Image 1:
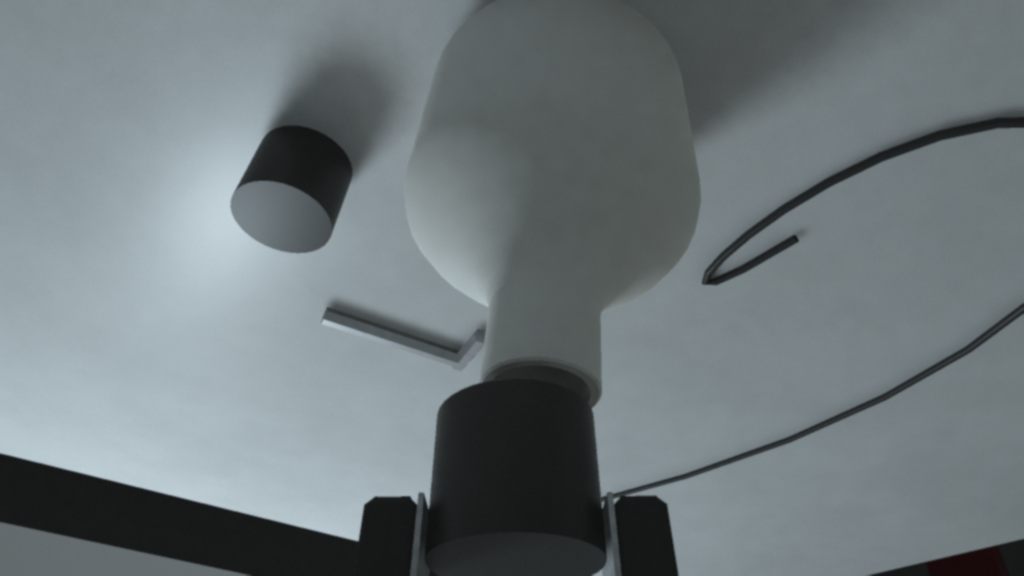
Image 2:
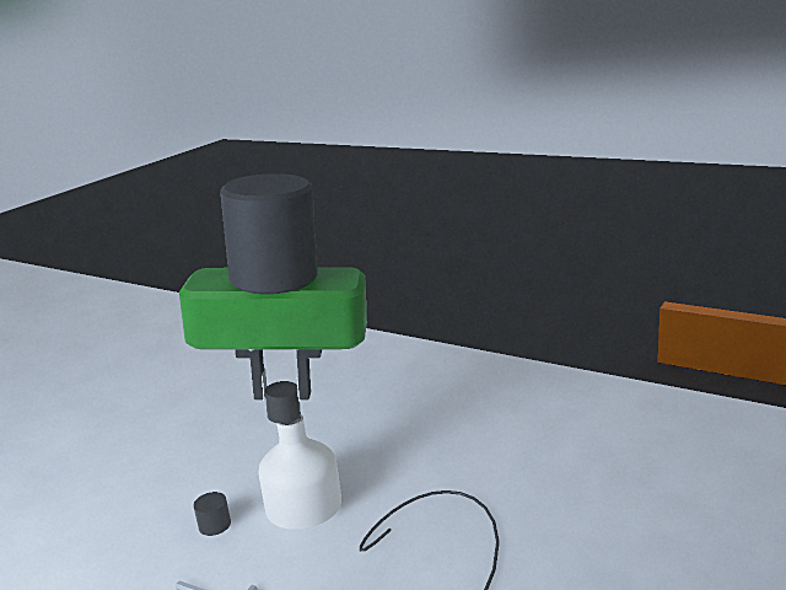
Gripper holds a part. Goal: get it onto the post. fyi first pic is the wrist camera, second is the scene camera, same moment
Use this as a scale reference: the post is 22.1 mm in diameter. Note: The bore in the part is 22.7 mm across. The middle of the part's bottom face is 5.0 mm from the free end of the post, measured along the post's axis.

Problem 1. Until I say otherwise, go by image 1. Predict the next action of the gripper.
Swing the part's rear end 4 degrees left, pivoting on its leading end. Move the part 4.1 mm right and 1.1 mm toward the camera. Then guide it straight on.
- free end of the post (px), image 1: (539, 392)
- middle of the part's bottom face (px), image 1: (515, 418)
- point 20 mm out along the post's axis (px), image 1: (533, 502)
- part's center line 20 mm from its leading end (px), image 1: (515, 534)
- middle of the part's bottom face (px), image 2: (283, 414)
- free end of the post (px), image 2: (289, 419)
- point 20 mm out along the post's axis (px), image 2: (286, 398)
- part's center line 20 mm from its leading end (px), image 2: (282, 393)
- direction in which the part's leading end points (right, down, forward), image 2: [0.01, 0.92, 0.39]
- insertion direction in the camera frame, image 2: [0.09, 0.92, 0.39]
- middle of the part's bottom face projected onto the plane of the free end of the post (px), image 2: (284, 420)
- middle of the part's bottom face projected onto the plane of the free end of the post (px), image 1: (517, 394)
